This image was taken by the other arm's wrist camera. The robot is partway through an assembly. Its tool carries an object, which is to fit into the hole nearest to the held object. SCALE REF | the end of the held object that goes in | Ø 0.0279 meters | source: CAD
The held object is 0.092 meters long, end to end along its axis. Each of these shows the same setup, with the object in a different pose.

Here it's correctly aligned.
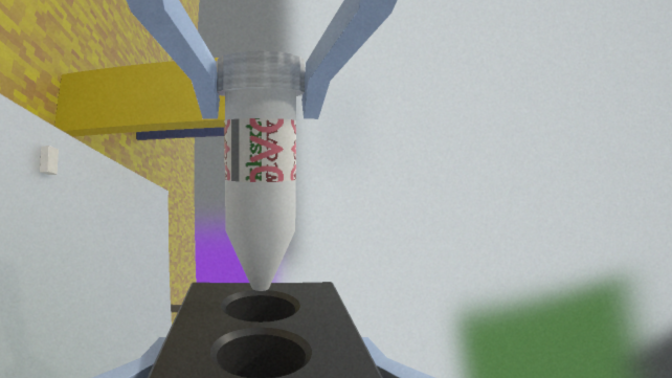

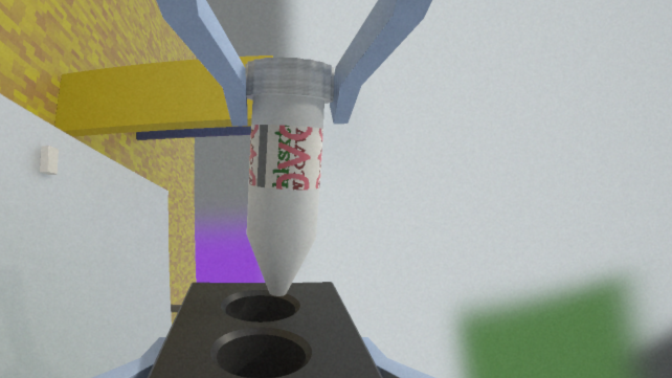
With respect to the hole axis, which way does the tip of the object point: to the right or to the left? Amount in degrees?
Left, 2.8°

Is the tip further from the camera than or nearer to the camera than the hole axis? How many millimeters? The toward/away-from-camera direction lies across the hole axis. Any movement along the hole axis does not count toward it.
Further, 0.2 mm

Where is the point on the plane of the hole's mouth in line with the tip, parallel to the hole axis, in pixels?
[277, 304]

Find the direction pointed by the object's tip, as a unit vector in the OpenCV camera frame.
[-0.05, 0.99, 0.11]

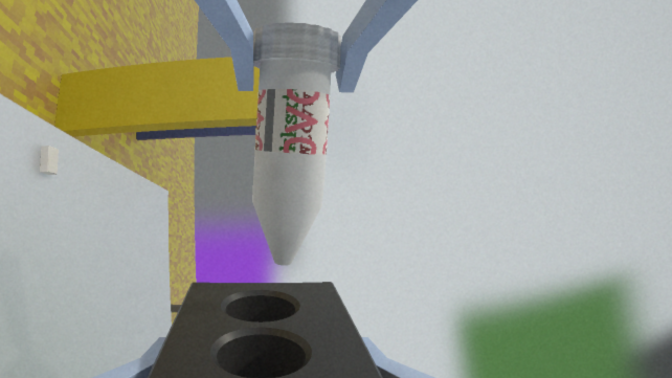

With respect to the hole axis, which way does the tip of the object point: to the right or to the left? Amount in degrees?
Left, 3.3°

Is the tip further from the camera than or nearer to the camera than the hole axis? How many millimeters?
Further, 1.2 mm

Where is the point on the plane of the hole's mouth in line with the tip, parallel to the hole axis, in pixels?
[282, 303]

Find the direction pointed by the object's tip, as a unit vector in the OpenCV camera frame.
[-0.06, 0.99, 0.12]

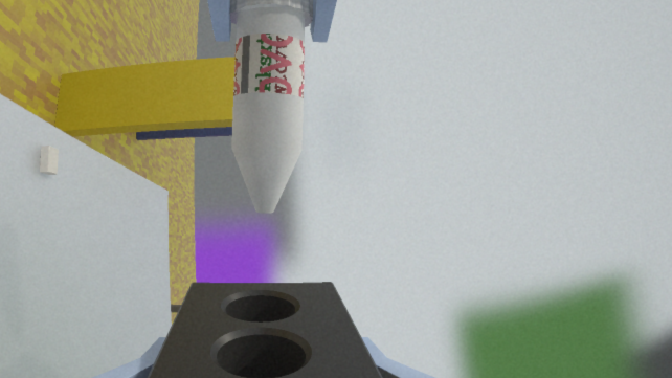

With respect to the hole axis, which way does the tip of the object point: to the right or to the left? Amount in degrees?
Left, 1.7°

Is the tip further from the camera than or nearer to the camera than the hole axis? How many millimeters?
Further, 1.9 mm

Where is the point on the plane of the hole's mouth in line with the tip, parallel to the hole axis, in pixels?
[264, 302]

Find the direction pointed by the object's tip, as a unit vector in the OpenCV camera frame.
[-0.03, 1.00, 0.07]

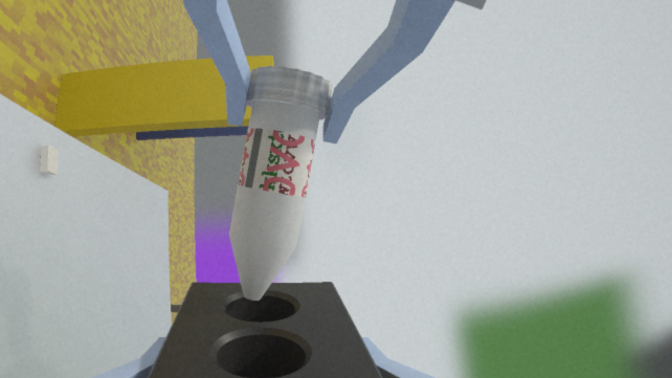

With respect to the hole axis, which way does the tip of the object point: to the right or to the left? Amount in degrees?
Left, 10.3°

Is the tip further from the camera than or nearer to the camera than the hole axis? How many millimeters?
0.0 mm

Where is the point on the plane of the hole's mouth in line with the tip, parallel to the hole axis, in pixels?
[252, 304]

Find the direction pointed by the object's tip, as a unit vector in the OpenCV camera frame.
[-0.18, 0.98, 0.01]
